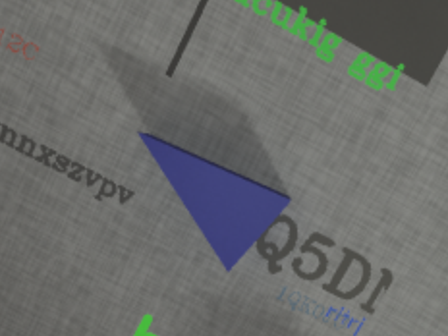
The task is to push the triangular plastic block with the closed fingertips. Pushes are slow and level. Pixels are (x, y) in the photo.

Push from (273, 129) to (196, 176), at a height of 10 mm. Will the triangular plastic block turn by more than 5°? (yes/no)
yes
